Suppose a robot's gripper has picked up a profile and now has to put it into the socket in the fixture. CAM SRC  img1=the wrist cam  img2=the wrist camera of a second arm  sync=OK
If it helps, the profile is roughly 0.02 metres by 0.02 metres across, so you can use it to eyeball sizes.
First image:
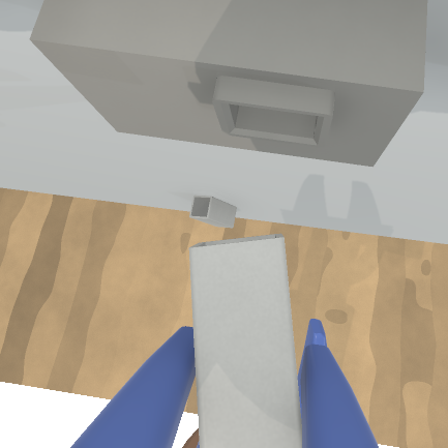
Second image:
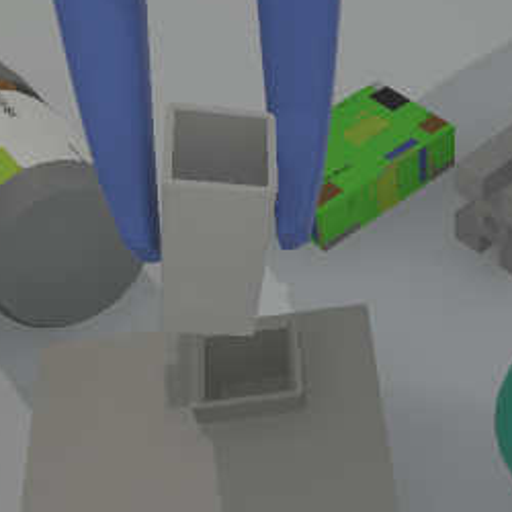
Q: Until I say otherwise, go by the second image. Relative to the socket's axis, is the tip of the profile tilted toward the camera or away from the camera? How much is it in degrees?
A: Away, 11°

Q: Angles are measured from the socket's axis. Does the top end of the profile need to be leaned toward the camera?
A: No

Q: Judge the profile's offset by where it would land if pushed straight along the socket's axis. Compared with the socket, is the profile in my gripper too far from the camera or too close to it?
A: It's too close to the camera.

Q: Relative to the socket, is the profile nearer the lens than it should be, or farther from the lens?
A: Nearer

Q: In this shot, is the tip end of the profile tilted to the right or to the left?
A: It's tilted to the left.

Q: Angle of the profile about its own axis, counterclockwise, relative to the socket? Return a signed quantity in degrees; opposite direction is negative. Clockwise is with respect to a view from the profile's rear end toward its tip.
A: -2
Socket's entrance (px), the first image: (272, 125)
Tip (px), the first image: (238, 240)
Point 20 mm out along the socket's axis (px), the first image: (259, 210)
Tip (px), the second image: (208, 295)
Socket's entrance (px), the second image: (245, 359)
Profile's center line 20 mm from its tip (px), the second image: (213, 237)
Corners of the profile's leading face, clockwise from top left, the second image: (162, 256), (254, 262), (255, 336), (159, 331)
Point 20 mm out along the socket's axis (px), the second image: (230, 302)
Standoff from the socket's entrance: 26.6 mm
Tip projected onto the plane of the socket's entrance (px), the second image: (230, 373)
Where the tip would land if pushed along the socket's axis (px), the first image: (257, 128)

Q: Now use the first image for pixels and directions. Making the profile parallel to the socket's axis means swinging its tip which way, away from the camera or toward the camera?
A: Away

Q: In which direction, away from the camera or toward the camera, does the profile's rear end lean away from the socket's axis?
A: Away

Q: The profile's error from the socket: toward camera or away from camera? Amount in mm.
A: Away from camera, 4.0 mm.
